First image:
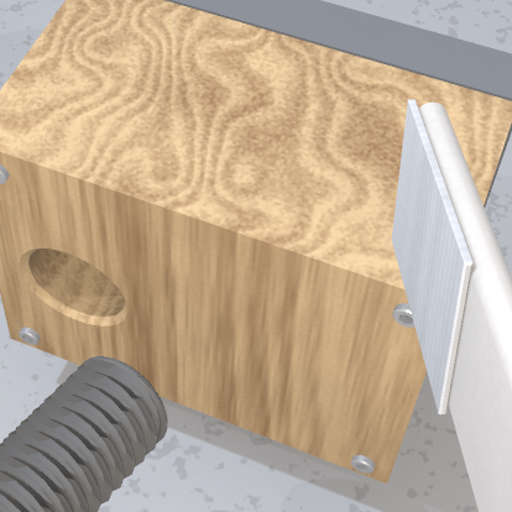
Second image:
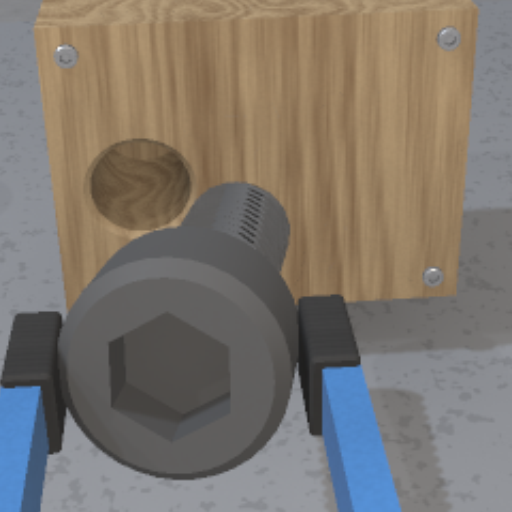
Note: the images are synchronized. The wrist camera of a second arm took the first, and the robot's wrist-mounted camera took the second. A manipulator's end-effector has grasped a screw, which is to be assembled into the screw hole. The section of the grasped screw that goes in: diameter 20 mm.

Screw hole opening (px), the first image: (73, 288)
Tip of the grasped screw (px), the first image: (124, 399)
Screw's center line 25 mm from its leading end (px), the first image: (34, 492)
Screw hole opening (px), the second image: (140, 190)
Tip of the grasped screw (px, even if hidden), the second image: (238, 230)
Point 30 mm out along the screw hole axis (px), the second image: (137, 269)
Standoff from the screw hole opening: 0.0169 m
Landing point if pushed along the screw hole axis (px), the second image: (233, 189)
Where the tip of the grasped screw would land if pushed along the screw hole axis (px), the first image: (163, 324)
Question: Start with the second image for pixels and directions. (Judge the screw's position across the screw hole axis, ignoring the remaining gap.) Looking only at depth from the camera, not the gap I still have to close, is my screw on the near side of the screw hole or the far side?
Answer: It's on the far side.
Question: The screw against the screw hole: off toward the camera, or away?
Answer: away
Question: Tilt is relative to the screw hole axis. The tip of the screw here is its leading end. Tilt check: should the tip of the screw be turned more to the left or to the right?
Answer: left
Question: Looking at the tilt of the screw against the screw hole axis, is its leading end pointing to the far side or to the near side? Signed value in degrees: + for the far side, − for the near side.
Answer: 13
